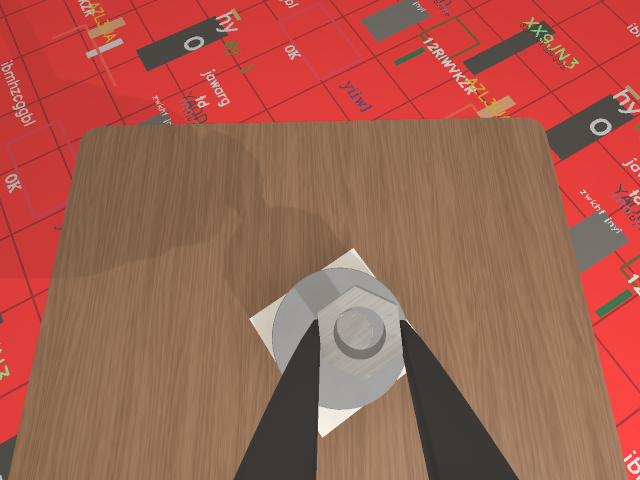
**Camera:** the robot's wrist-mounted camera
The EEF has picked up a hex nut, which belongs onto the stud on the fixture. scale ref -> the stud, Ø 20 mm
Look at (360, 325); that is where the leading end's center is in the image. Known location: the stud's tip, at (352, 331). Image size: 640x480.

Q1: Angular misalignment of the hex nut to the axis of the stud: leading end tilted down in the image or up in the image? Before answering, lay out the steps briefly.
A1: Leading end at (360, 325)
10 mm back along its center line: (359, 329)
If it were straight, that would be at (362, 324)
The difference has a component of 5.3 px down in the image
At about 2.47 px/mm, that's 5.3 / 2.47 = 2.1 mm
Its rear end leans asin(2.1 / 10) = 12° that way, so its leading end points up in the image
Final answer: up
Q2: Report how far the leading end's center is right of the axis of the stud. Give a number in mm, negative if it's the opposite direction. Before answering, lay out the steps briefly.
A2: Leading end at (360, 325), stud at (352, 331)
Gap along the axis ≈ 12.3 mm
Pushed straight on, it lands at (357, 327)
Its miss has a component of 5.0 px right
Scale that way ≈ 2.09 px/mm
Offset = 5.0 / 2.09 = 2.4 mm
Final answer: 2.4
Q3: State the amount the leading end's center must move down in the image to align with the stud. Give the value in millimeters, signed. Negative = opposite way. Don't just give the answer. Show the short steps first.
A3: Leading end at (360, 325), stud at (352, 331)
Gap along the axis ≈ 12.3 mm
Pushed straight on, it lands at (357, 327)
Its miss has a component of 4.4 px up in the image
Scale that way ≈ 2.16 px/mm
Offset = 4.4 / 2.16 = 2.0 mm
Final answer: 2.0
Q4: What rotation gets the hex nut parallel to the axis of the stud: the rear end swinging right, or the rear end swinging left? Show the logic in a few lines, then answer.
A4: Leading end at (360, 325)
10 mm back along its center line: (359, 329)
If it were straight, that would be at (362, 324)
The difference has a component of 2.5 px left
At about 2.4 px/mm, that's 2.5 / 2.4 = 1.0 mm
Its rear end leans asin(1.0 / 10) = 6° that way, so its leading end points right
Final answer: right
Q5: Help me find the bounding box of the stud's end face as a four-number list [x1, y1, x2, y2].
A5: [334, 312, 371, 351]
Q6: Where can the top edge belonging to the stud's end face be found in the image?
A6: (352, 312)
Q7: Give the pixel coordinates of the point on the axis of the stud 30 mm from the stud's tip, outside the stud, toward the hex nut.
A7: (358, 328)
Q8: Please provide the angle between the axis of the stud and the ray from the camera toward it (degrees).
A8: 5°
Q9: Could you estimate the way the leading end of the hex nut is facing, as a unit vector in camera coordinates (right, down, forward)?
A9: [0.11, 0.08, 0.99]
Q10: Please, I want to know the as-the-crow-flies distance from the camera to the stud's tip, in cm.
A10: 17.1 cm
